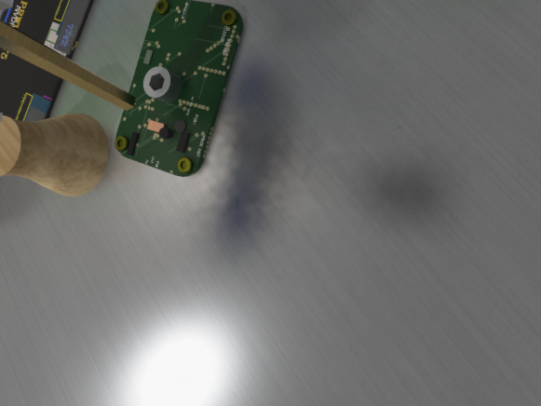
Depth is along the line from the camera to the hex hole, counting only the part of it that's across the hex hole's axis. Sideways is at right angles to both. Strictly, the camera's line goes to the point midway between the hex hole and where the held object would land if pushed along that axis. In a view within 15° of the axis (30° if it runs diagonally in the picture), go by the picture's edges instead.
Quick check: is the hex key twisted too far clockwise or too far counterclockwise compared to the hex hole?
counterclockwise

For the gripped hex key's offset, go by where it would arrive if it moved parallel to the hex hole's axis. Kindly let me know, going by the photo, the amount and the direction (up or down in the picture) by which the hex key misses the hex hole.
Down, 11.5 mm

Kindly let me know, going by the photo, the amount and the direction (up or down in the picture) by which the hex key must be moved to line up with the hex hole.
Up, 11.5 mm

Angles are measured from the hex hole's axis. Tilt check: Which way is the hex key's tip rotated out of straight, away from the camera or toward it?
The tip is rotated 3° toward the camera.

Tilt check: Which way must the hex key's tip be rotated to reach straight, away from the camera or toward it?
The tip must be rotated 3° away from the camera.

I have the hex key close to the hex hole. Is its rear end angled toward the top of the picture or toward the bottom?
Top
